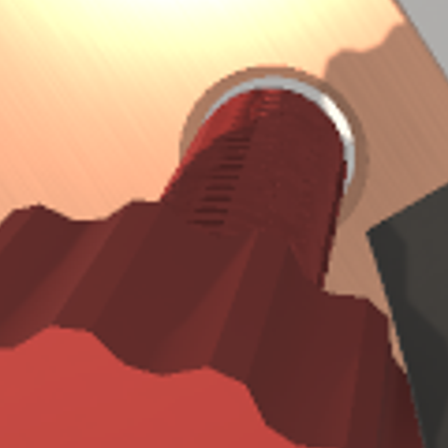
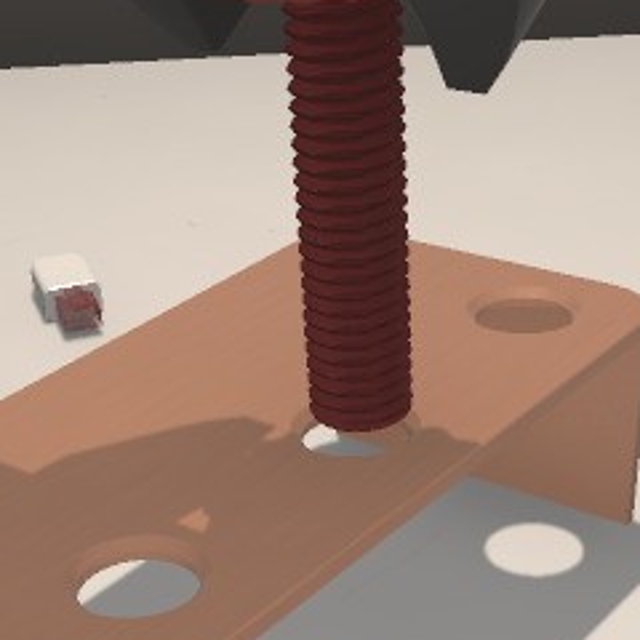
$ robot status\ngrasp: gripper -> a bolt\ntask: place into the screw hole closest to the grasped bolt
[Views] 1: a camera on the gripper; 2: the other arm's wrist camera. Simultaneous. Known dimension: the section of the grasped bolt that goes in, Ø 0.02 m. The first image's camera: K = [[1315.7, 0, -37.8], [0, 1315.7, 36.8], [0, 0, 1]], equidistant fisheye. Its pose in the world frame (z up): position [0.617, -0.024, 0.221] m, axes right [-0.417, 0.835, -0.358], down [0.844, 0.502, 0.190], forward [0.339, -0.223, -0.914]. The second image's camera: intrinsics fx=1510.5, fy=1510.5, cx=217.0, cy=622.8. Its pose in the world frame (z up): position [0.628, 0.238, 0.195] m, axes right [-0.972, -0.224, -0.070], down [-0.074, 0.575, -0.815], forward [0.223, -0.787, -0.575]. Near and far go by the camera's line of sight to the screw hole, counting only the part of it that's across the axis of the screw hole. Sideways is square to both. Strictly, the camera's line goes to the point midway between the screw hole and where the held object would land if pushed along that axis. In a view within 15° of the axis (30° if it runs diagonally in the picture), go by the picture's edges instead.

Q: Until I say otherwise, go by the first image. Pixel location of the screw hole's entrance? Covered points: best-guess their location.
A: (272, 159)
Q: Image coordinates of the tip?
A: (271, 158)
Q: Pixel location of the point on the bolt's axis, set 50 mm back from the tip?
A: (206, 328)
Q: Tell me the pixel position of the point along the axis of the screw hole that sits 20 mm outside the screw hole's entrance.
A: (249, 207)
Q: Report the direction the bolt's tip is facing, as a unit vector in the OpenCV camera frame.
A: [0.34, -0.23, 0.91]
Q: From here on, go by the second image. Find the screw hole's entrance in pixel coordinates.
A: (355, 424)
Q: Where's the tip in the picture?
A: (361, 408)
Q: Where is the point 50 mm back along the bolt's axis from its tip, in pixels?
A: (349, 152)
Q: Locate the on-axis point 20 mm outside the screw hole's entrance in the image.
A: (353, 328)
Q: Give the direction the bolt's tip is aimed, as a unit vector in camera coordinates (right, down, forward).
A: [0.10, 0.79, 0.60]
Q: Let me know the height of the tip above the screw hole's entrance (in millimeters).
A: 3 mm
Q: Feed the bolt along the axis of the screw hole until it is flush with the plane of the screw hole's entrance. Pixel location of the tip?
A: (361, 424)
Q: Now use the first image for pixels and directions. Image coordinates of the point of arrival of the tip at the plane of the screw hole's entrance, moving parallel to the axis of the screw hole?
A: (275, 151)
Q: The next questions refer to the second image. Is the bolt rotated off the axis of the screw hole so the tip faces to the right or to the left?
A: right
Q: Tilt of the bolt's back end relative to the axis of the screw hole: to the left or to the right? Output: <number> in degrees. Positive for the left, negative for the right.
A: +2
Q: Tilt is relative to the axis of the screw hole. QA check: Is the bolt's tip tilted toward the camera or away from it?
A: The tip is tilted 2° away from the camera.
